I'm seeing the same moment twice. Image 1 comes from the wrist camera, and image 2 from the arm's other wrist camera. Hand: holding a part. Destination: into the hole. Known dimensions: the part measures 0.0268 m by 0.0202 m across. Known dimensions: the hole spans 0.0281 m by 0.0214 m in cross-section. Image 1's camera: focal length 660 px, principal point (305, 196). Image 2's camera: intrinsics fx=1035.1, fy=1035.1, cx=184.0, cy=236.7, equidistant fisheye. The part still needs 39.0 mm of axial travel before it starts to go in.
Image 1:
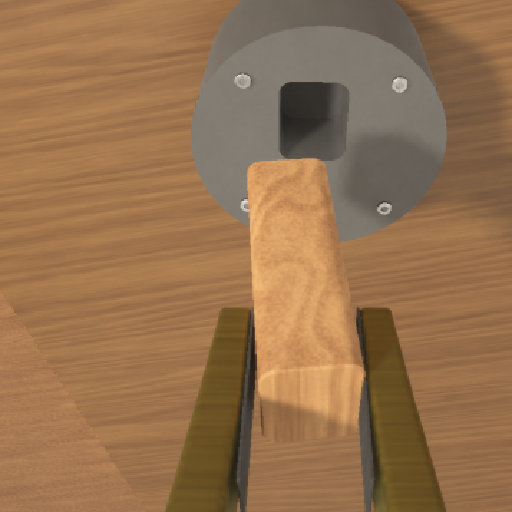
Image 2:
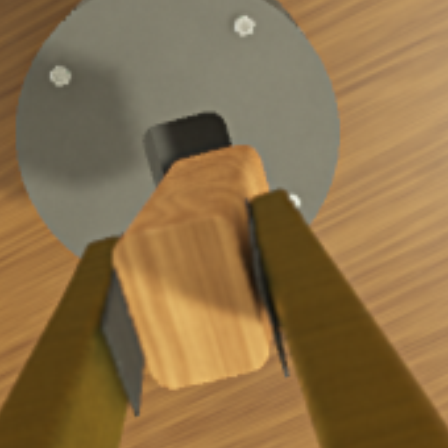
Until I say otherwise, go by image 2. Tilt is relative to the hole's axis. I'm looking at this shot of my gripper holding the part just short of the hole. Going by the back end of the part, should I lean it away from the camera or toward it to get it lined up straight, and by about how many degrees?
Away from the camera, 4°
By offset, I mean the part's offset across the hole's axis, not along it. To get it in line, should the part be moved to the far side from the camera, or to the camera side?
To the far side from the camera, 2 mm.
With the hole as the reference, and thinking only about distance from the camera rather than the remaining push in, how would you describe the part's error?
Closer to the camera than the target
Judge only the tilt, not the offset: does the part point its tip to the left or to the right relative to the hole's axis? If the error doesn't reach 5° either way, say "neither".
right
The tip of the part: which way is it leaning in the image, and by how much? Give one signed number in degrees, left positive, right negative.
-7°
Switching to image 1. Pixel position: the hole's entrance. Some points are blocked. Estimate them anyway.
(313, 122)
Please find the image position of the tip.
(287, 197)
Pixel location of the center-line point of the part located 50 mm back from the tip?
(305, 359)
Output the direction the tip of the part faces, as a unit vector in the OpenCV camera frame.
[-0.10, -0.67, 0.73]
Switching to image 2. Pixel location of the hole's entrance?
(194, 171)
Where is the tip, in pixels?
(227, 211)
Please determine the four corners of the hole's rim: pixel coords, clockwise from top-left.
(138, 129), (221, 107), (249, 211), (168, 232)
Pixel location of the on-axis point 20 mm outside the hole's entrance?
(194, 194)
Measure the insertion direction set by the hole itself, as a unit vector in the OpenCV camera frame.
[0.01, -0.34, 0.94]
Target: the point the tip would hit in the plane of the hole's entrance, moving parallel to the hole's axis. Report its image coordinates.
(222, 162)
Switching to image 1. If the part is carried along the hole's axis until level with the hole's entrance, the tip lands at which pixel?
(289, 122)
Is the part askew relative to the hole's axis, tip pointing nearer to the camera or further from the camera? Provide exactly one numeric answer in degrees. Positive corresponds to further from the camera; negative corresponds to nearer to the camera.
-6
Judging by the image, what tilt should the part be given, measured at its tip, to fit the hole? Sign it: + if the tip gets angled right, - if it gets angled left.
6°
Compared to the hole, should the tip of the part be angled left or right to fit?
Right.
